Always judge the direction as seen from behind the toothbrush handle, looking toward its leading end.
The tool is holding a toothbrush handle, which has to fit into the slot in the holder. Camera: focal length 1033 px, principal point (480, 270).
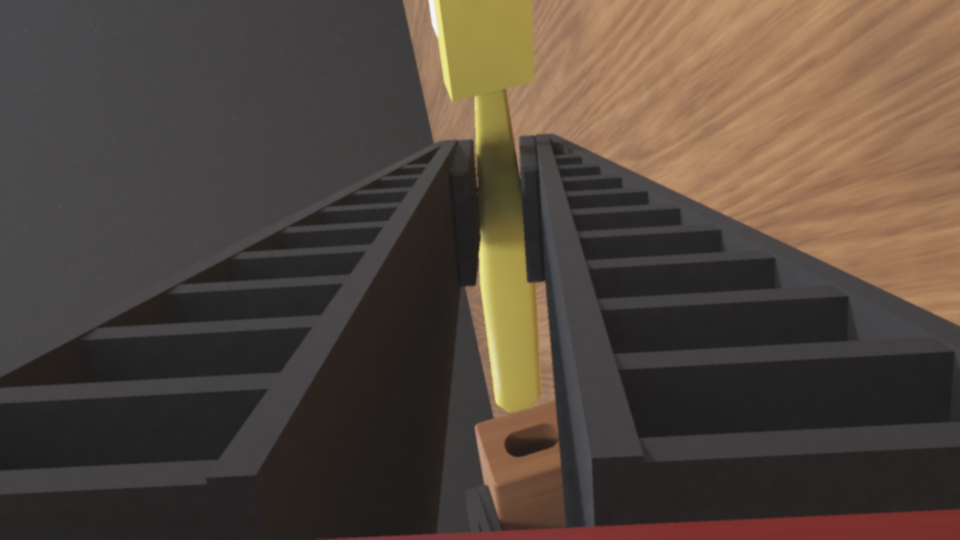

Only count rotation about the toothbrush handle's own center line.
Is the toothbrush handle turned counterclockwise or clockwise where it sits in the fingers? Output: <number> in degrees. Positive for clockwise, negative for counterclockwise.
-15
